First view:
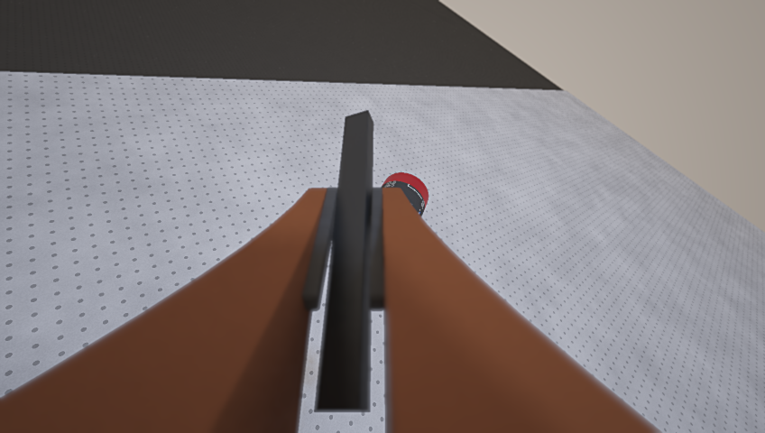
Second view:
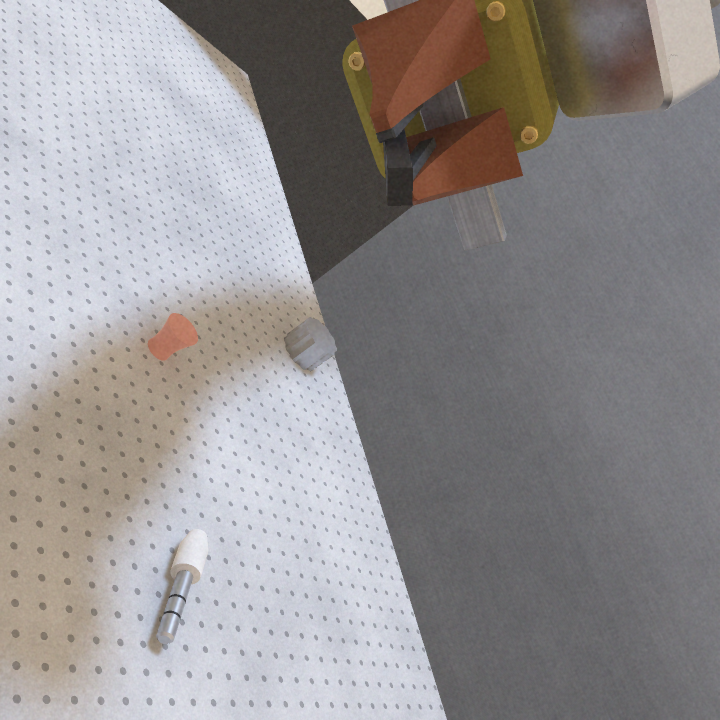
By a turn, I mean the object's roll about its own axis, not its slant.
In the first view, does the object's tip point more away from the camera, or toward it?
Away
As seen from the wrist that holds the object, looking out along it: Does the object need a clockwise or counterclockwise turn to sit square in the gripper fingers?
Clockwise
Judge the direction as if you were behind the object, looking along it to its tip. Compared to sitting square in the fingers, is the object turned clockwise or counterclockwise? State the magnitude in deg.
19° counterclockwise
